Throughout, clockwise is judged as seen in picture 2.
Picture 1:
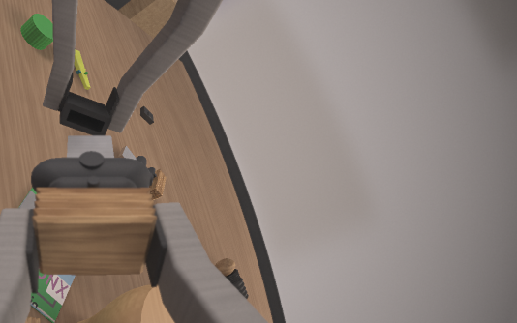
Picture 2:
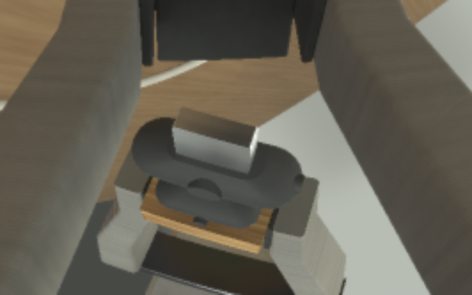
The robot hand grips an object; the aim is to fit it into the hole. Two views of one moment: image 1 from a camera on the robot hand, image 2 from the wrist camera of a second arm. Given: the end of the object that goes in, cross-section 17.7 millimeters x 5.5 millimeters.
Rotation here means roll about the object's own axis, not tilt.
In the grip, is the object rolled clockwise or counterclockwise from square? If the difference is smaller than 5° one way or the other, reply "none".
none
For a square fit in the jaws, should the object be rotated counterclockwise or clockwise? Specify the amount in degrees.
counterclockwise, 0.2°
